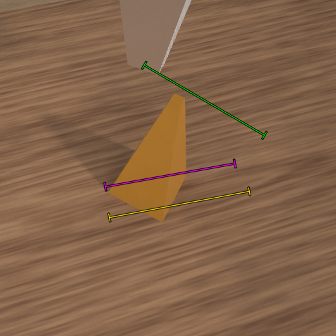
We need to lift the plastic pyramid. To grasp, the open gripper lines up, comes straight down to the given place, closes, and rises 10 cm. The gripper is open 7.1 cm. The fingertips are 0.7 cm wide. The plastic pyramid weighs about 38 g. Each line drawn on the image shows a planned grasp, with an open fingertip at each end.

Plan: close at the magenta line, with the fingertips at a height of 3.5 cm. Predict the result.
A finger catches its edge, and pushes it aside.
